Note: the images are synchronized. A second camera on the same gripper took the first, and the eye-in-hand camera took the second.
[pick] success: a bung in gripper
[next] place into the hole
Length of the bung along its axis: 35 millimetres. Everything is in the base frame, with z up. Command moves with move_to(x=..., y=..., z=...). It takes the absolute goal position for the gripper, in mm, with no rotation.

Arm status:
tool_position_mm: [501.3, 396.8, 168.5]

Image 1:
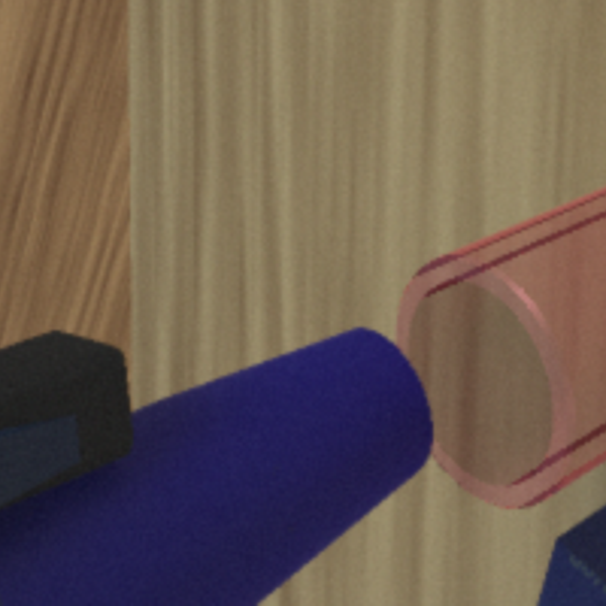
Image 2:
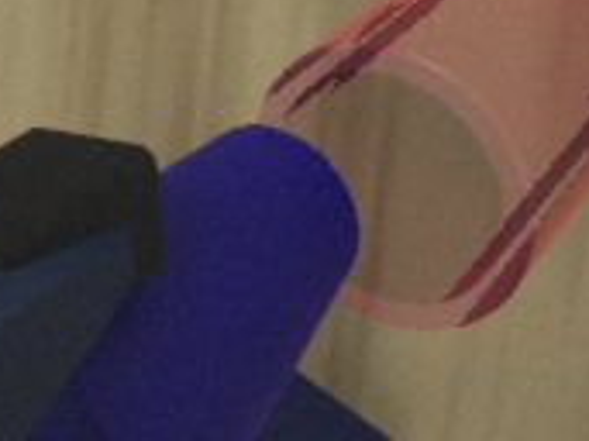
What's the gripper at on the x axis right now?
501.3

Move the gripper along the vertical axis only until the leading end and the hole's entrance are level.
move_to(x=501.3, y=396.8, z=163.3)
